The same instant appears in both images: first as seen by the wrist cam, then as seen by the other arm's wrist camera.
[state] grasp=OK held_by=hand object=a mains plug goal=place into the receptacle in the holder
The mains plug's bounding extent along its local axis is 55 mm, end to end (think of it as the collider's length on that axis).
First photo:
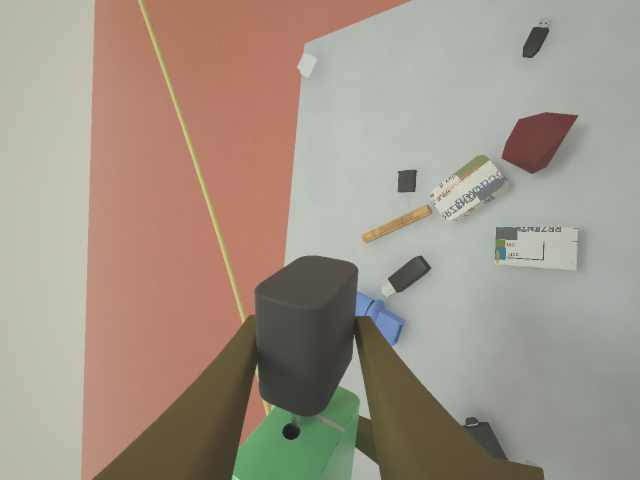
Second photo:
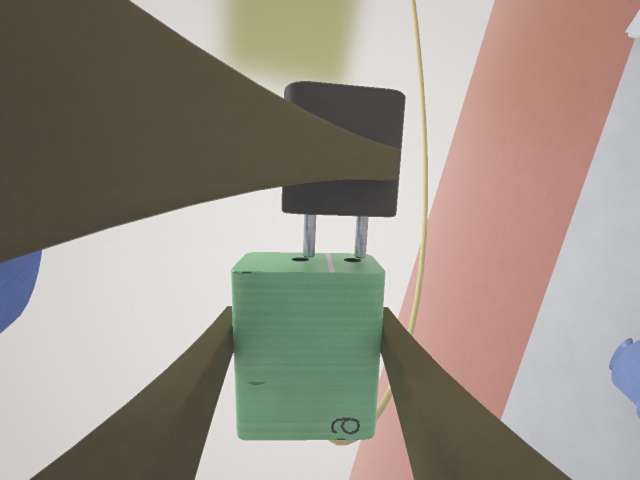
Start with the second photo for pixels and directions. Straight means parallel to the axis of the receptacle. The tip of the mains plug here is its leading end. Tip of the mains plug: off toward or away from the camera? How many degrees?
Toward, 2°
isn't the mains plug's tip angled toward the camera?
yes
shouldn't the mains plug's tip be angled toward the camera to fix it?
no
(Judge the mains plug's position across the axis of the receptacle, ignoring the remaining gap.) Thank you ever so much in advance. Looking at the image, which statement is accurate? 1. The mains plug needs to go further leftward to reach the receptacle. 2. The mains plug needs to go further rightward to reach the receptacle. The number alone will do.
1
